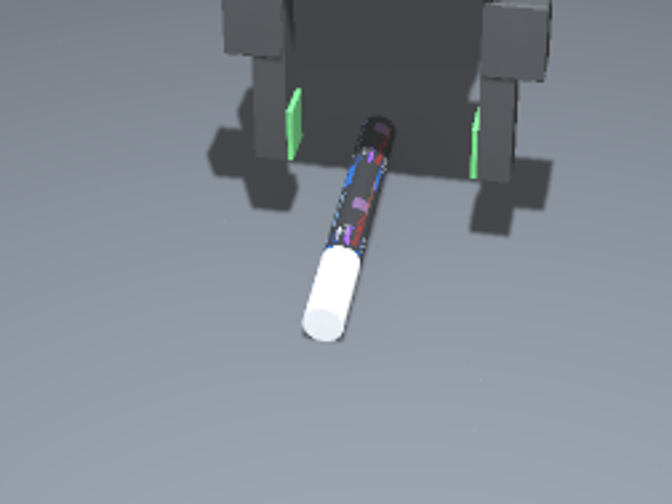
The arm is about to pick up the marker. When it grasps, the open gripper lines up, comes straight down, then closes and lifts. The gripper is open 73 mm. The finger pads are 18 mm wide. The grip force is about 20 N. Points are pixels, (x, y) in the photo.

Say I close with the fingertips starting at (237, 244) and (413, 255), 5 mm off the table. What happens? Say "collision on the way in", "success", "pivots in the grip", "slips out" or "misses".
success
